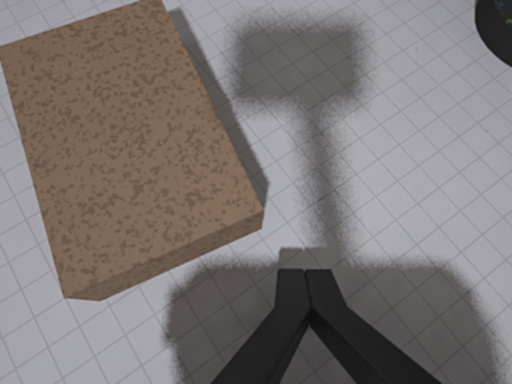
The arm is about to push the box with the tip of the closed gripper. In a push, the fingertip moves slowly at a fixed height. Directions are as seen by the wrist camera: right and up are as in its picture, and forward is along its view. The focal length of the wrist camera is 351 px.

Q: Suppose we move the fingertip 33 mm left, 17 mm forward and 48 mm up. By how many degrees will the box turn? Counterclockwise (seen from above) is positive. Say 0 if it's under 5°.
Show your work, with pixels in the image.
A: The push goes from [303, 279] to [216, 151].
In the image, it goes mostly up.
The center of mass is at [131, 139]. Projected to the push's height, it's at [133, 143].
The push's line passes right of the center of mass.
Pushing up, right of the center of mass, turns it counterclockwise.
Answer: 15

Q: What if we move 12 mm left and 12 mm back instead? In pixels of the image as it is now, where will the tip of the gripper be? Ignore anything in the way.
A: [272, 290]

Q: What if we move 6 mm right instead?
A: [321, 279]

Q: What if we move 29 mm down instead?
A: [303, 359]

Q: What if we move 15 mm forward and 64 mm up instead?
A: [298, 112]
